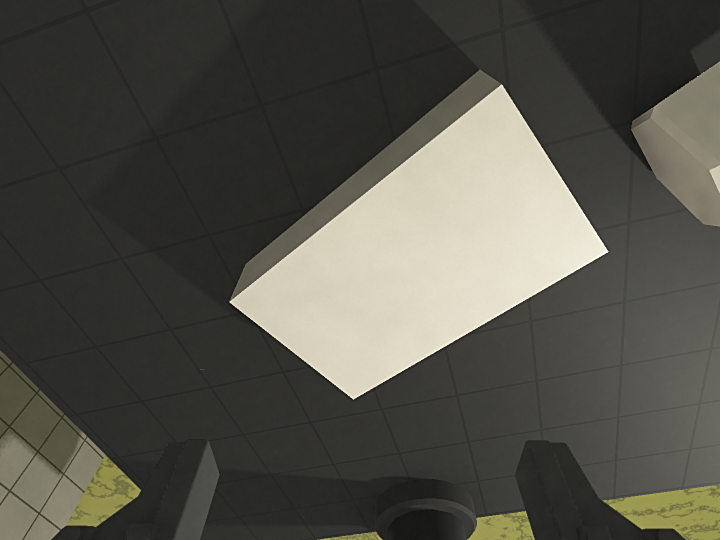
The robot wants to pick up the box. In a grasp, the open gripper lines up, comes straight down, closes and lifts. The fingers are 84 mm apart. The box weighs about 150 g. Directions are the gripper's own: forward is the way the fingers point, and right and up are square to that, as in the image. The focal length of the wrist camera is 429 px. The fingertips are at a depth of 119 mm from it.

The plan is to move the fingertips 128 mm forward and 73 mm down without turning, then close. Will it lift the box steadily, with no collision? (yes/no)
no

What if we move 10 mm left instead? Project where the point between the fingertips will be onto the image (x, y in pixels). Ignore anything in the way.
(331, 457)

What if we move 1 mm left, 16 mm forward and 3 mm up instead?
(361, 403)

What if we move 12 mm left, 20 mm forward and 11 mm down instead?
(331, 423)

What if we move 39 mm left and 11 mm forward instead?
(235, 422)

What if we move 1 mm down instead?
(366, 460)

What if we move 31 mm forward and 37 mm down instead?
(366, 442)

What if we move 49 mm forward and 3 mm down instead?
(366, 343)

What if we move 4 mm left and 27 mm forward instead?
(353, 381)
